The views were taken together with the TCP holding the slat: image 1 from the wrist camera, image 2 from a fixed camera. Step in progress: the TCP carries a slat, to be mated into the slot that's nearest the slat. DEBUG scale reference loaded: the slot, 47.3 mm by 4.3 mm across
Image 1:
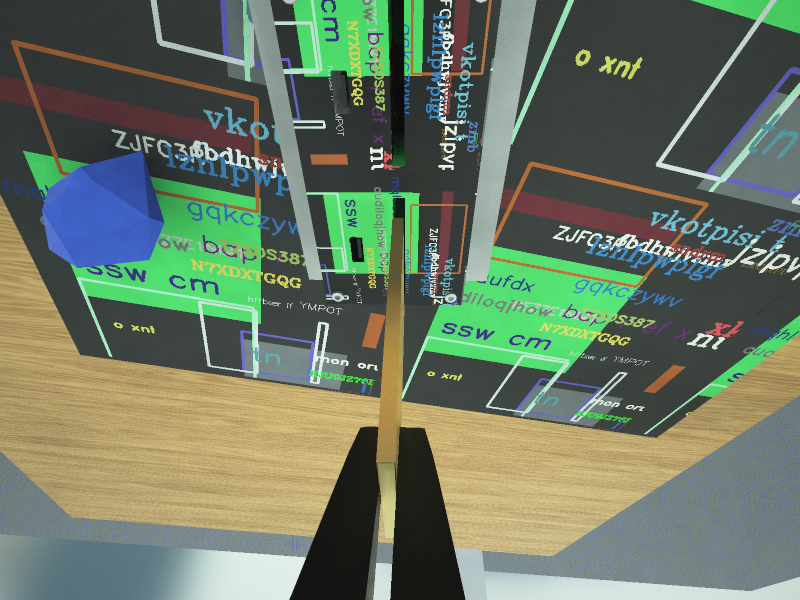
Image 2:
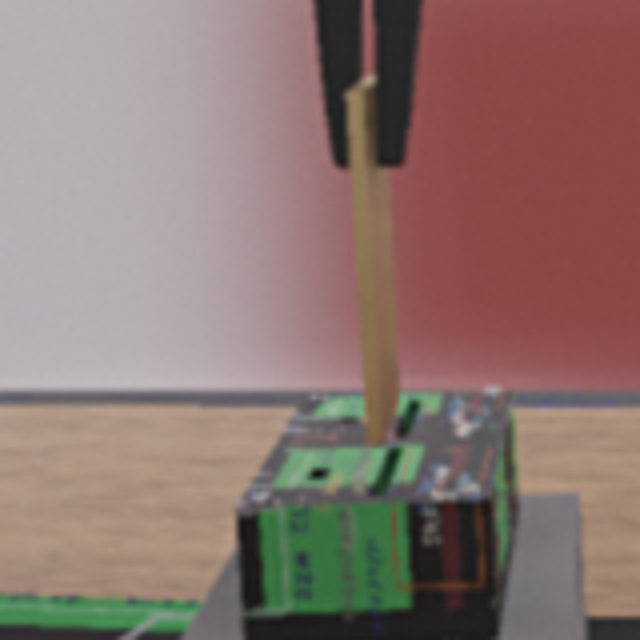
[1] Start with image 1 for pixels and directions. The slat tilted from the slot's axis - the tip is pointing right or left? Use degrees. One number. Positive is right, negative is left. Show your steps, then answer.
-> Tip at (398, 270)
50 mm back along its center line: (394, 383)
If it were straight, that would be at (394, 383)
The difference has a component of 0.0 px left
At about 3.44 px/mm, that's 0.0 / 3.44 = 0.0 mm
Its back end leans asin(0.0 / 50) = 0° that way
Answer: 0
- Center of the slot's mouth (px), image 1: (399, 250)
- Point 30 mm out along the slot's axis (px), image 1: (397, 304)
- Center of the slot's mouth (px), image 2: (387, 470)
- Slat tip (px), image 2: (384, 423)
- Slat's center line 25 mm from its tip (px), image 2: (379, 323)
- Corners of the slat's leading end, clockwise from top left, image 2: (386, 403), (401, 402), (382, 445), (366, 446)
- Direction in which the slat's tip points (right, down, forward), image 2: [0.04, 0.99, 0.13]
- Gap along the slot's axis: 12.0 mm
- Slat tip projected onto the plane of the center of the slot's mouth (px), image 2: (387, 470)
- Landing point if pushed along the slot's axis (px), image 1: (399, 250)
